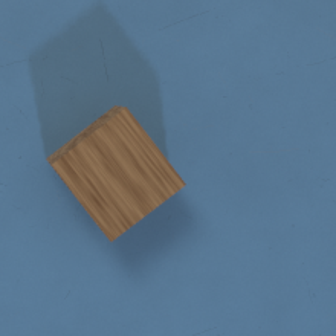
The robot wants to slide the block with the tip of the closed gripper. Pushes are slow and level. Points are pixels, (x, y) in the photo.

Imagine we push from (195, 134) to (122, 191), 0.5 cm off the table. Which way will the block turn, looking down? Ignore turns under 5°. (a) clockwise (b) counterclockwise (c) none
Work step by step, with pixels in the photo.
In the photo, it goes mostly left.
The center of mass is at (113, 171). Projected to the push's height, it's at (109, 169).
The push's line passes below the center of mass.
Pushing left, below the center of mass, turns it clockwise.
Answer: a
